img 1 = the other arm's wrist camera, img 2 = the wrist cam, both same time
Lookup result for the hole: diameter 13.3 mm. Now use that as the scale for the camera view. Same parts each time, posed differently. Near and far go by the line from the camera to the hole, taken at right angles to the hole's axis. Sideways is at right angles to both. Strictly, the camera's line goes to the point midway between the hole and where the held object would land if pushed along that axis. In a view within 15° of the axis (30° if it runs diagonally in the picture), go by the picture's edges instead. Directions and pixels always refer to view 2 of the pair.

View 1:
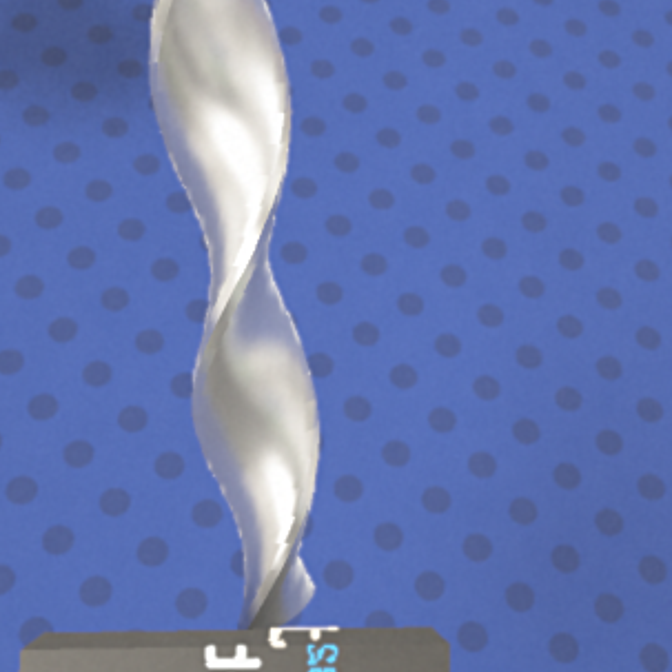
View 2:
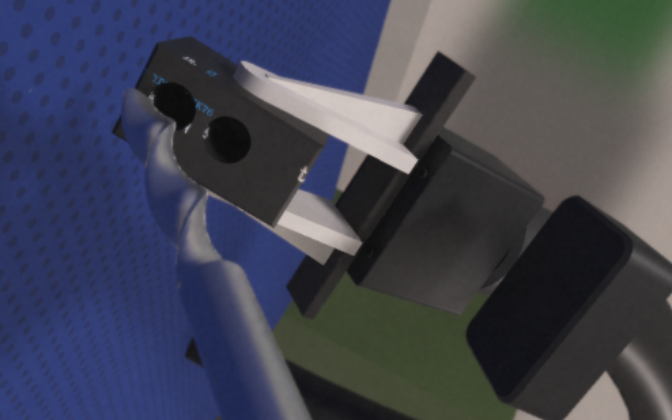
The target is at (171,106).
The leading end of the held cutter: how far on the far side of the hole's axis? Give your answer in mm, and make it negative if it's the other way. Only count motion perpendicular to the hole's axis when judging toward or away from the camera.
6
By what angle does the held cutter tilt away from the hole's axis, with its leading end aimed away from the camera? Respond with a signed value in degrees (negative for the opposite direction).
17
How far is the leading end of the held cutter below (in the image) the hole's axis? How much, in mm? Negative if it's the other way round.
-3
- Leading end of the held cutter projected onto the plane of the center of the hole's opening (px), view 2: (146,104)
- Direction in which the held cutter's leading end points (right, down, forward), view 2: [-0.43, -0.60, 0.67]

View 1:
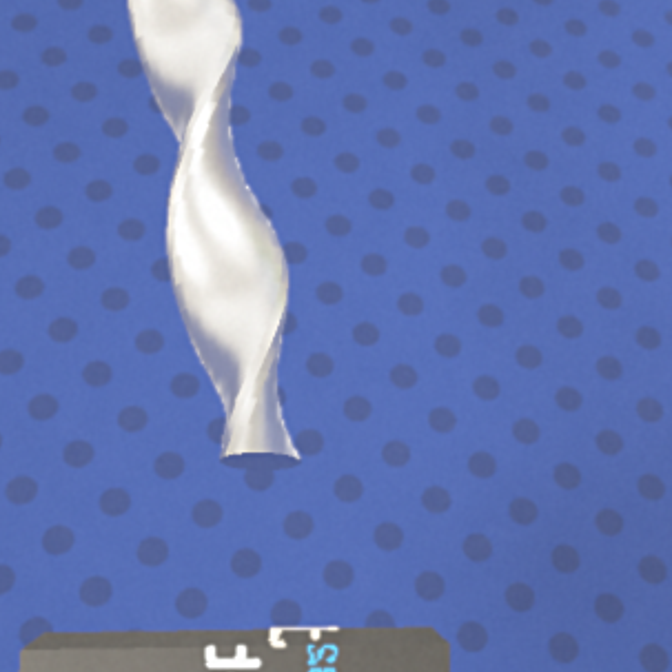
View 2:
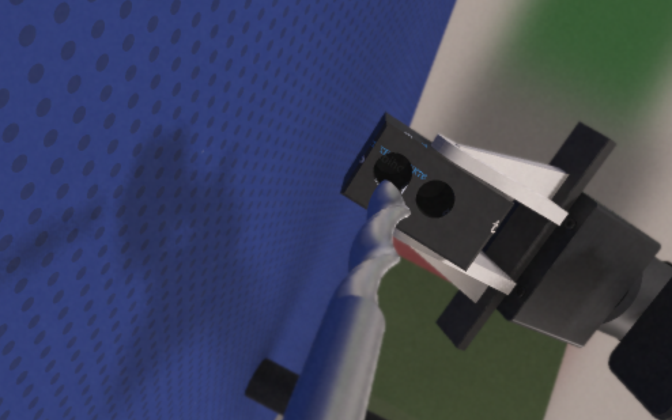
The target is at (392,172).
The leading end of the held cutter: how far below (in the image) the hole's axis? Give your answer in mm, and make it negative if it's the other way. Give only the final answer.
5
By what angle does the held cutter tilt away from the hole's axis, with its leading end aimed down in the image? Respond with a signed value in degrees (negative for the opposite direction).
-8
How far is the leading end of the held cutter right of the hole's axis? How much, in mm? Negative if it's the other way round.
0
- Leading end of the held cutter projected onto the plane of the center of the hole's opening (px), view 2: (391,186)
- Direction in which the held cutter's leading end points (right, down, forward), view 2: [0.11, -0.41, 0.91]

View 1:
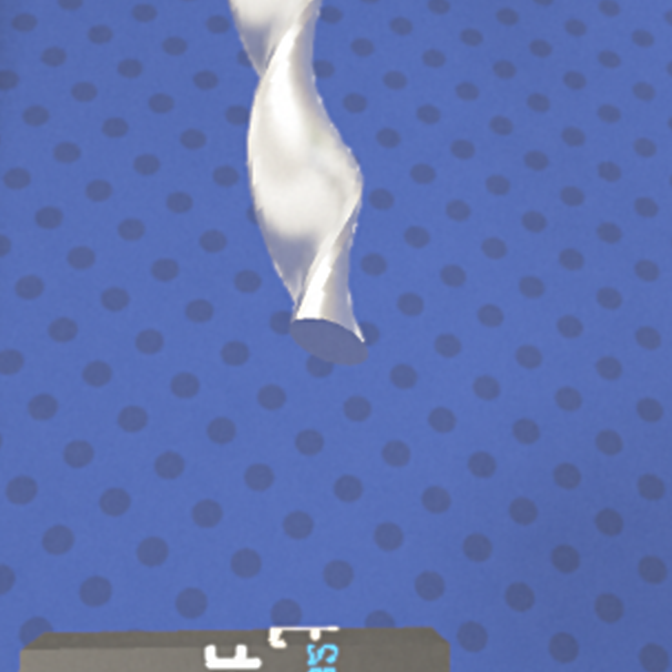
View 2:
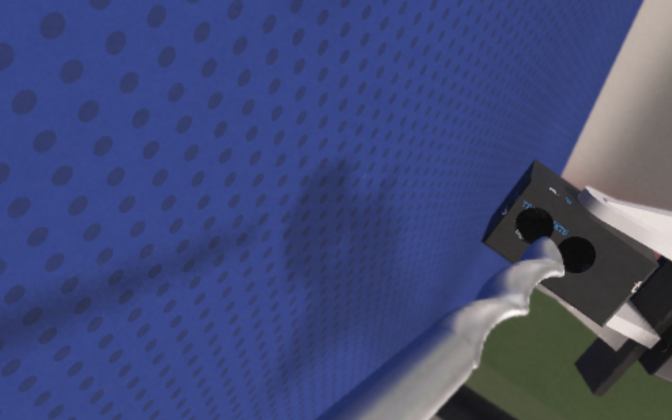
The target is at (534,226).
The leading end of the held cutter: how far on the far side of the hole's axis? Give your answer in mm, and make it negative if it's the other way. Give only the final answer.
0
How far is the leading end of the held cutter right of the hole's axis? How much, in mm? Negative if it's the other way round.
6
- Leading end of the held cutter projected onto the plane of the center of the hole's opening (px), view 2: (553,228)
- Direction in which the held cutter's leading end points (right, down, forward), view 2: [0.49, -0.26, 0.83]

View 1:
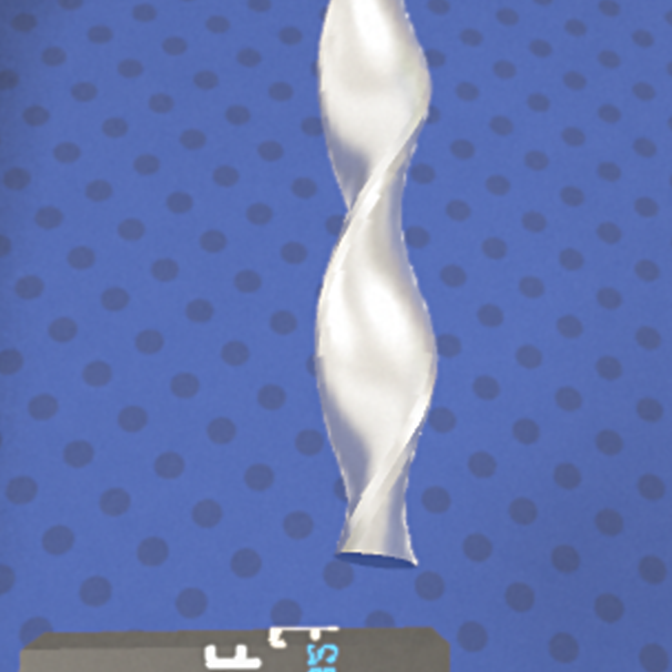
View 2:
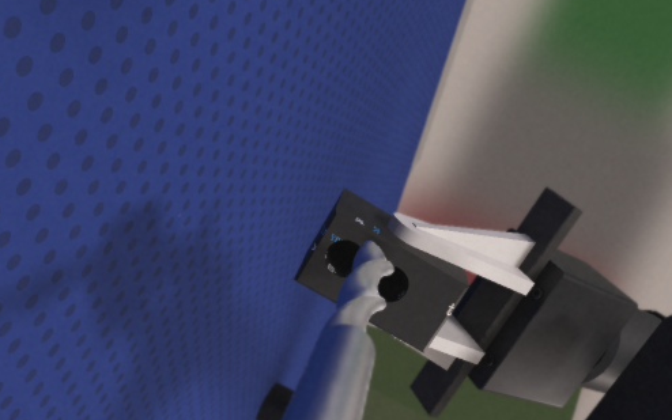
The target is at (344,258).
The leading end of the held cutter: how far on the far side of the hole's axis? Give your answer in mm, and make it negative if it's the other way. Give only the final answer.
-5
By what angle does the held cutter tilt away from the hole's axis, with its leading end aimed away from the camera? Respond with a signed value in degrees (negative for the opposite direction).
1
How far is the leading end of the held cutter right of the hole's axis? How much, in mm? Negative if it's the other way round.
10
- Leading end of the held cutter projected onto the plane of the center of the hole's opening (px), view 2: (377,251)
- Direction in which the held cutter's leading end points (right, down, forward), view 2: [0.07, -0.25, 0.97]
